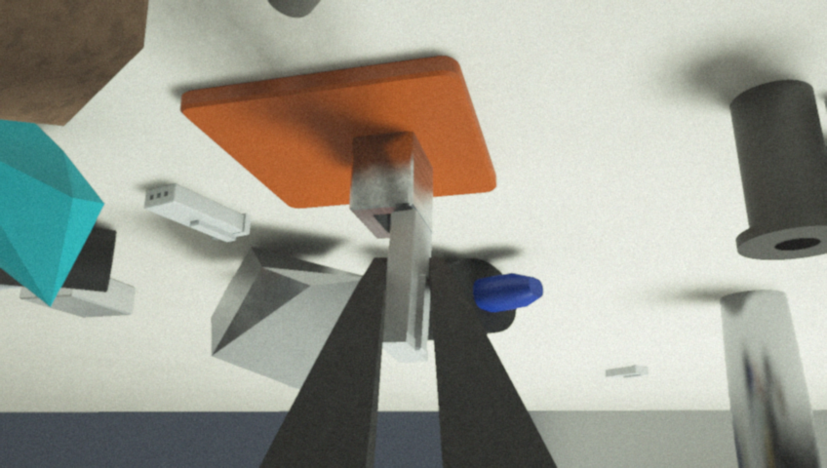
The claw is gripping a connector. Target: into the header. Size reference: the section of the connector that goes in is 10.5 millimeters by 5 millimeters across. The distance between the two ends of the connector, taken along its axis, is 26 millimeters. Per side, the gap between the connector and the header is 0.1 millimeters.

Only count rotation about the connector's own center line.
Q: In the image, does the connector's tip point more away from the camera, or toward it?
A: away

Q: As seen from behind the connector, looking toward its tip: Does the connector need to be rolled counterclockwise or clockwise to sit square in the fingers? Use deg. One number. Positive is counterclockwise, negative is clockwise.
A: -19.1
